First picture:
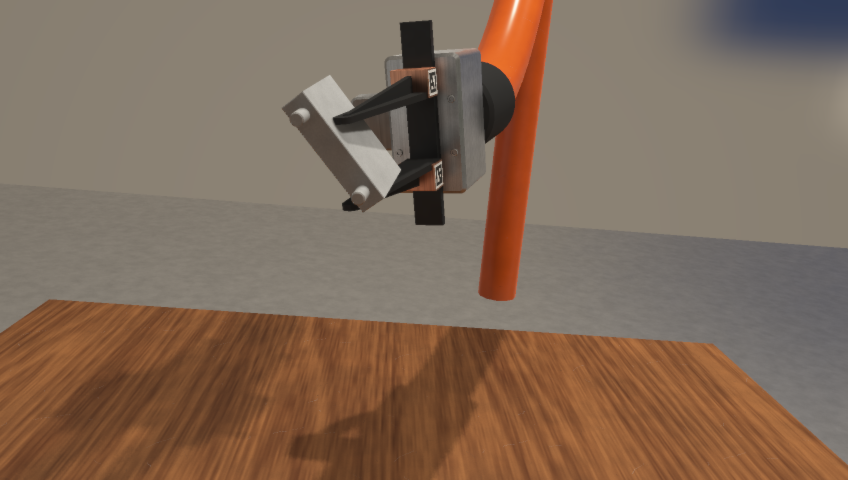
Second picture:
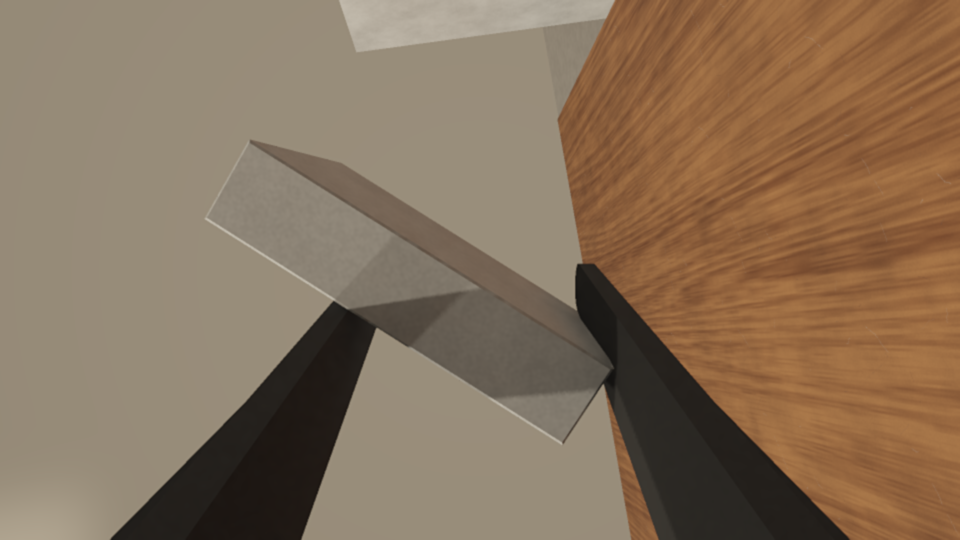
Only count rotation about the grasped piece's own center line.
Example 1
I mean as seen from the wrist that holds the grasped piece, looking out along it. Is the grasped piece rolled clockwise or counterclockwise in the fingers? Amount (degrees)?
Clockwise, 31.9°
